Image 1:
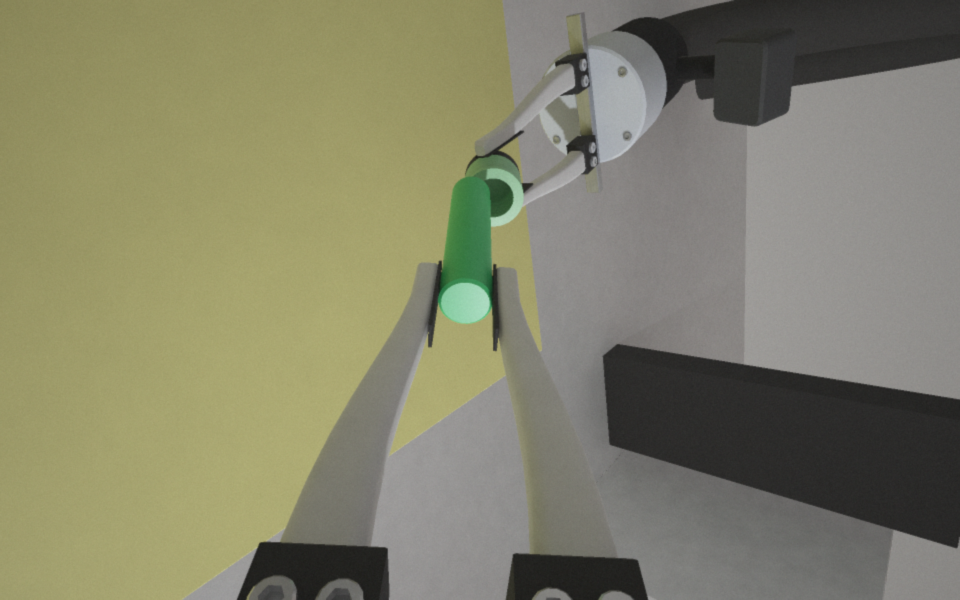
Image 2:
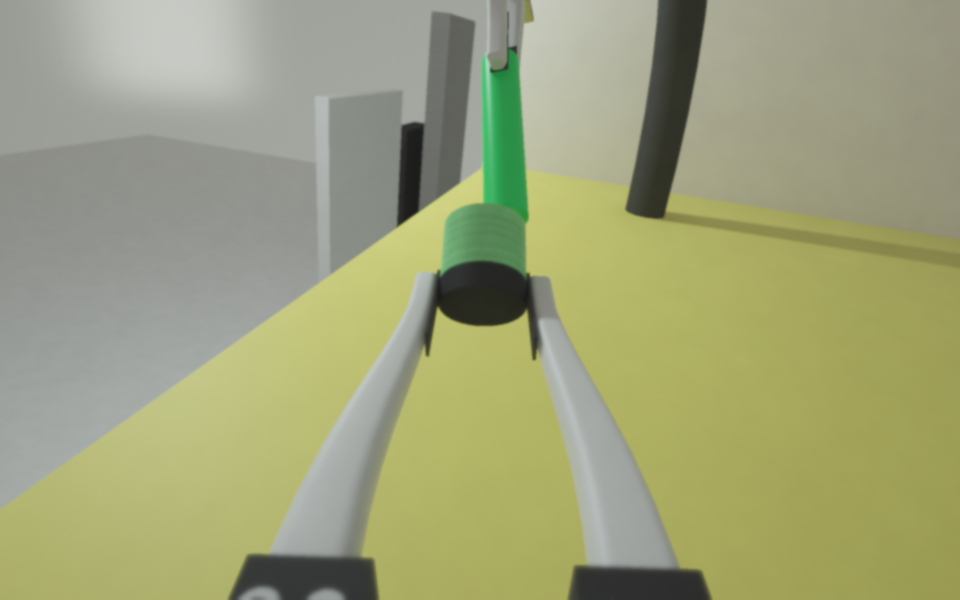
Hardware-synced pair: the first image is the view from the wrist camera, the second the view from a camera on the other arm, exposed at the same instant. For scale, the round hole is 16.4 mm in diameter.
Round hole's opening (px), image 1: (493, 198)
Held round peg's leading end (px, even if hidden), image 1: (471, 193)
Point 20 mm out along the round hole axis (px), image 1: (494, 217)
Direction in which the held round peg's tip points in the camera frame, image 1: [0.01, -0.55, 0.83]
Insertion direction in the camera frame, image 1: [0.01, -0.52, 0.86]
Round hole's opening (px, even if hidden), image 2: (484, 228)
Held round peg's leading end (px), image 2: (506, 220)
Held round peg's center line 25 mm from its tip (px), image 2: (503, 160)
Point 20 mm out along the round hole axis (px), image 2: (486, 176)
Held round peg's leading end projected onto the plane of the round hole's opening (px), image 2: (506, 243)
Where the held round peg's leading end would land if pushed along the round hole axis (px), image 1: (471, 186)
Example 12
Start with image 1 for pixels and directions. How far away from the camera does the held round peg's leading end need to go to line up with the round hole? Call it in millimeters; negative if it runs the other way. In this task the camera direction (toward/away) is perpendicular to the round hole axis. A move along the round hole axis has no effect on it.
+5
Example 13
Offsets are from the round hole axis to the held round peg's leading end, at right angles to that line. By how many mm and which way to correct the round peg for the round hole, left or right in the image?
9 mm right
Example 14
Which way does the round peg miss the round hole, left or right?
left
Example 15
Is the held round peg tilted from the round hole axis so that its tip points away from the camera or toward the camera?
Toward
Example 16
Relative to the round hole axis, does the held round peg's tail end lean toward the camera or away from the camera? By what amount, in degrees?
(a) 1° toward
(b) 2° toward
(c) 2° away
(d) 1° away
c
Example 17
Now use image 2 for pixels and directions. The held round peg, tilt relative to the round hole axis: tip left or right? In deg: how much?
2° right
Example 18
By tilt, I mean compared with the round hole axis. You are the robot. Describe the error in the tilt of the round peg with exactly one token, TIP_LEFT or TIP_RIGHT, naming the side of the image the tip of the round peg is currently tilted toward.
TIP_RIGHT
